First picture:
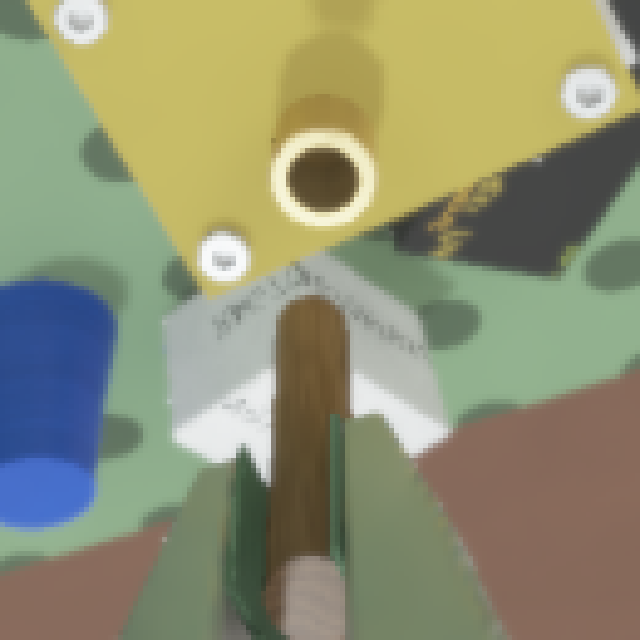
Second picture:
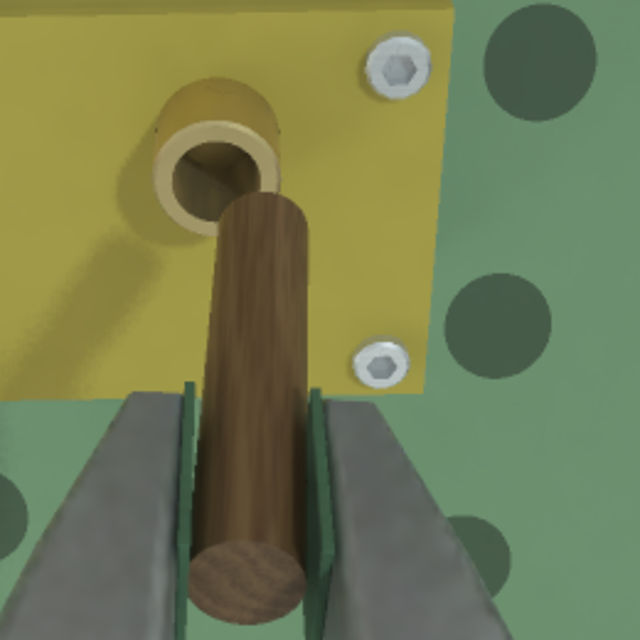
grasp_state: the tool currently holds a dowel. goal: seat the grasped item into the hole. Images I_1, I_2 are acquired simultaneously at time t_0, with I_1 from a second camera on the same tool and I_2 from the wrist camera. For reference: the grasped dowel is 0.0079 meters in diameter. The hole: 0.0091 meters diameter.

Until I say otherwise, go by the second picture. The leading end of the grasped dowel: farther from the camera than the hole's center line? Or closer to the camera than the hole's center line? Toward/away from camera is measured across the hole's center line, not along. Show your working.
The second picture: tip at (263,231), hole at (216,182)
The first picture: tip at (311,329), hole at (323,179)
Let g be the gap along the axis, d the offset away from the second picture's camera, and s the offset to the right in the second picture
s ≈ 4.3 mm
In the second picture it looks 4.1 mm out along the axis: 0.47 g + 0.88 d - 0.03 s = 4.1
In the first picture it looks 15.9 mm out along the axis: 0.45 g - 0.79 d + 0.42 s = 15.9
Solving: g = 20.5 mm, d = -6.2 mm
So: closer
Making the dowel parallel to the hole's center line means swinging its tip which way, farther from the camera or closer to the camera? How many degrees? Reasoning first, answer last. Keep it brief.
If it were straight, the dowel would be seen about 30° from end-on
It's seen about 32° from end-on
Its tail end leans 32 - 30 = 2° farther from the camera, so its tip points closer to the camera
So: 2° farther
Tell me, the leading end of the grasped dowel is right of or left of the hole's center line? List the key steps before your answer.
Tip at (263,231), hole at (216,182)
Gap along the axis ≈ 20.7 mm
Pushed straight in, it lands at (259,126)
Its miss has a component of 43.3 px right
Scale that way ≈ 9.99 px/mm
Offset = 43.3 / 9.99 = 4.3 mm
So: right
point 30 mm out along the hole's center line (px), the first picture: (320,315)
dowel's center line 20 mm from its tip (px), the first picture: (312,436)
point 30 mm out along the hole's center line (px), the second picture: (213,350)
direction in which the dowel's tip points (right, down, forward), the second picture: [0.04, -0.66, 0.75]
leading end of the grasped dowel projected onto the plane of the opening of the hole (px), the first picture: (314,234)
